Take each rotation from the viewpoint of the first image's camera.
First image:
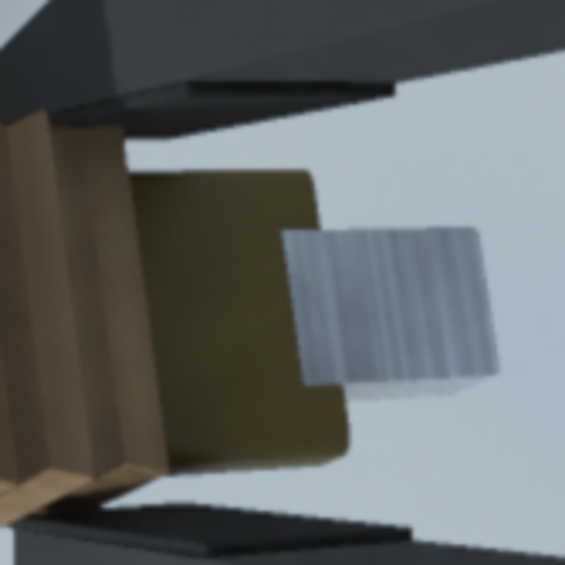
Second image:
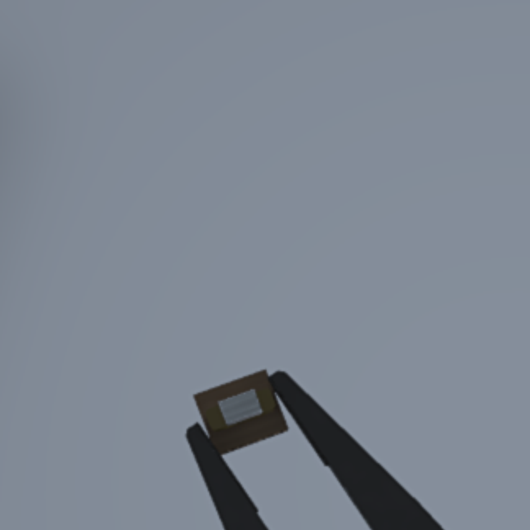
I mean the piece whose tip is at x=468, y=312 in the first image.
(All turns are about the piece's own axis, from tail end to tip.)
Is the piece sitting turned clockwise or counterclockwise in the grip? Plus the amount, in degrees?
counterclockwise, 13°
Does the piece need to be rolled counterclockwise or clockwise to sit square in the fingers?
clockwise
